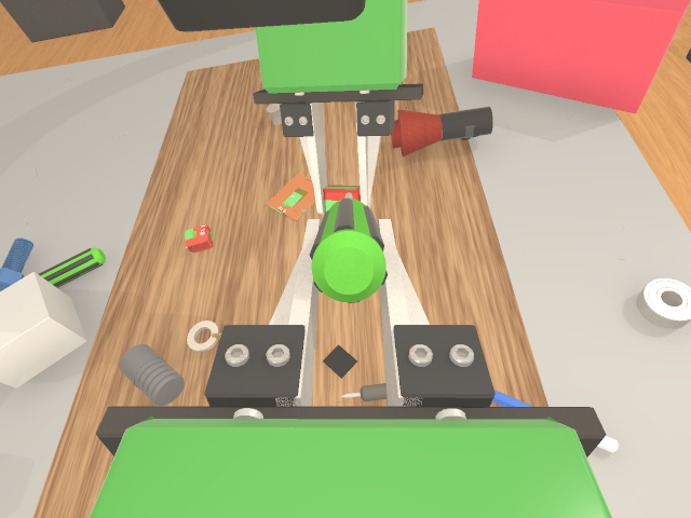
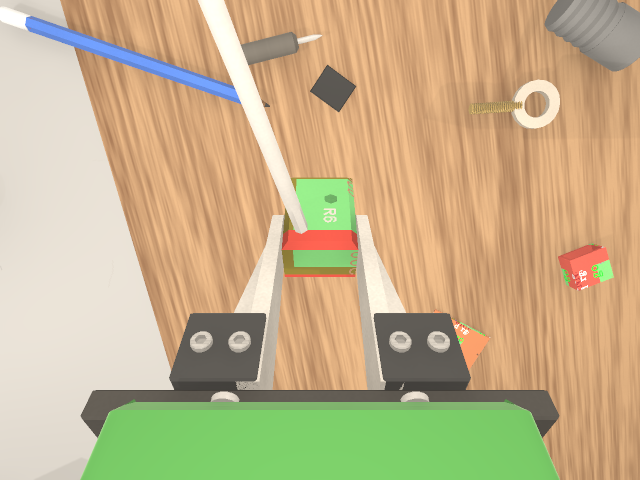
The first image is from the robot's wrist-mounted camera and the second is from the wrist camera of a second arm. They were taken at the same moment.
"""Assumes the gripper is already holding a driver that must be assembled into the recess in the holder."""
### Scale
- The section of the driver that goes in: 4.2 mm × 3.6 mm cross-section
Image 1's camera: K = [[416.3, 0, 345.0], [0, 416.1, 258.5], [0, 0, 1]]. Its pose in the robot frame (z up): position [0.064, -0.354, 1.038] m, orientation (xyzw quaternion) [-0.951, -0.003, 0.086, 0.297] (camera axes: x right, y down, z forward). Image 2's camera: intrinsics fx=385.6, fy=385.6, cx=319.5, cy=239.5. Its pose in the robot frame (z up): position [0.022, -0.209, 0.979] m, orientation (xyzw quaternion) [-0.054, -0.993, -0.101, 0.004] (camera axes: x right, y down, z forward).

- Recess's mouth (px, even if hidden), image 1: (336, 224)
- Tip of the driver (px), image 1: (348, 195)
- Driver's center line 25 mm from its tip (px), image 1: (348, 201)
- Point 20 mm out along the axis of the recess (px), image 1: (327, 232)
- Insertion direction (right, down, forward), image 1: [0.22, -0.32, 0.92]
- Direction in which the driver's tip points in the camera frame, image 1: [0.01, -0.26, 0.97]
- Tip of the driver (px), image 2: (301, 228)
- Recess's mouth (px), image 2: (330, 198)
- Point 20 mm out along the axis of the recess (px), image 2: (332, 149)
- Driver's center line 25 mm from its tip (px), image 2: (277, 166)
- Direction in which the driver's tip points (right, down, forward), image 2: [0.21, 0.60, 0.78]
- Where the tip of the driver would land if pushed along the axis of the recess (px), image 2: (302, 239)
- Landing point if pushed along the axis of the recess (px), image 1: (350, 194)
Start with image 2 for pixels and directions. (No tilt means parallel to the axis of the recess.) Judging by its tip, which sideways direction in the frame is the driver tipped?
Right
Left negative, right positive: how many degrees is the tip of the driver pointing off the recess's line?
12°
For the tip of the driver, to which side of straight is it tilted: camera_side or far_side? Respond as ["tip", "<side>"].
["tip", "far_side"]
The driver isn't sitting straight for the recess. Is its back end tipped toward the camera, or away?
Toward
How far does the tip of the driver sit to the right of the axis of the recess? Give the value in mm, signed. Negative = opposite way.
-9.3
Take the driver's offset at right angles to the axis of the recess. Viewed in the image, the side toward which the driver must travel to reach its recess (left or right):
Right
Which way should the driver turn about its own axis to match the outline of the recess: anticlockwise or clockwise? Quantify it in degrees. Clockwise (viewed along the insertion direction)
Hard to tell from this view: probably between 19° clockwise and 10° anticlockwise. I'd look again from closer, or from another side.
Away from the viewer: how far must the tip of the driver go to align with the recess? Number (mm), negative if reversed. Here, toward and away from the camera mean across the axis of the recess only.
18.1
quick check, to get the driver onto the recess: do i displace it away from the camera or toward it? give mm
away from the camera, 18.1 mm
